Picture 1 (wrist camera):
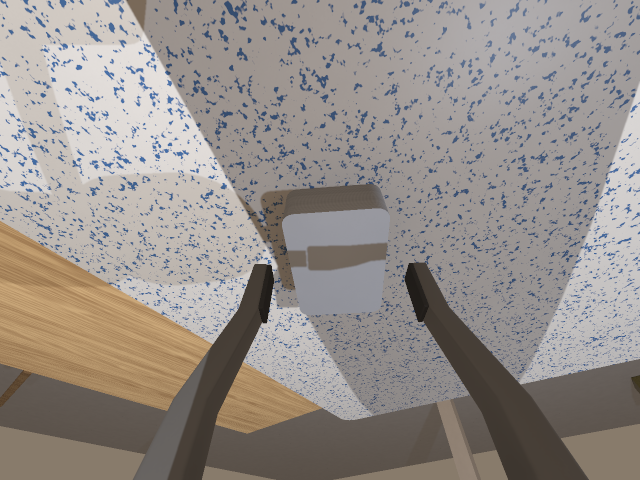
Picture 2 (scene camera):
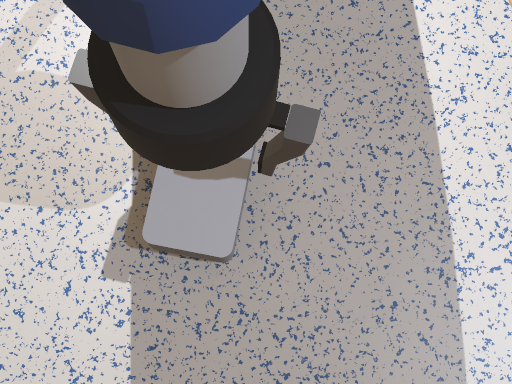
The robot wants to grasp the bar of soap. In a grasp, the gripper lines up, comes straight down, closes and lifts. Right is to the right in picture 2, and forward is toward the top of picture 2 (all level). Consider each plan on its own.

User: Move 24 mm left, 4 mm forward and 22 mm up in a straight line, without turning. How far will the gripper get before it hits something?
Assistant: All the way

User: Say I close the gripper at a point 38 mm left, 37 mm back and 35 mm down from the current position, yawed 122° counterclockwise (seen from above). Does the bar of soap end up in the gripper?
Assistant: No.

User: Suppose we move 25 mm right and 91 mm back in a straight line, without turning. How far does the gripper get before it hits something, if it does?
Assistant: All the way

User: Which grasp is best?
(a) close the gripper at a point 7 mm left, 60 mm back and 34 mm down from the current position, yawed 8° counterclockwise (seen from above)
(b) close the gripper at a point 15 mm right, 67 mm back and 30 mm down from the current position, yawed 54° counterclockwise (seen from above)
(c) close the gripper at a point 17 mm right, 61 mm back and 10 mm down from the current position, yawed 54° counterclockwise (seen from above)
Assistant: (a)

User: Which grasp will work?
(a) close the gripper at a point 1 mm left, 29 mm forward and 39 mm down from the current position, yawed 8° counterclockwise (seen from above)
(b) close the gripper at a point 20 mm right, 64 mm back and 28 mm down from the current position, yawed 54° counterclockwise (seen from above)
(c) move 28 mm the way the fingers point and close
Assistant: (c)

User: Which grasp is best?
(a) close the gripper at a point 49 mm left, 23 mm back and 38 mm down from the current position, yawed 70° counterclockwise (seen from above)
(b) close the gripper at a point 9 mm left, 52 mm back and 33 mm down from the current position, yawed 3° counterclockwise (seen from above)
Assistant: (b)

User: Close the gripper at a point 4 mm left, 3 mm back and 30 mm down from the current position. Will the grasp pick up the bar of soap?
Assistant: Yes.

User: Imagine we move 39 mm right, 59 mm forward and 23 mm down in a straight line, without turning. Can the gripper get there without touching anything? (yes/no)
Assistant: yes

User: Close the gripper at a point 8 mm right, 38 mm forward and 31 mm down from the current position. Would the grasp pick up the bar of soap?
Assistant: No

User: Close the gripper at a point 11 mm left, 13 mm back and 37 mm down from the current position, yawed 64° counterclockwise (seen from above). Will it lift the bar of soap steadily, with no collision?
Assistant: No
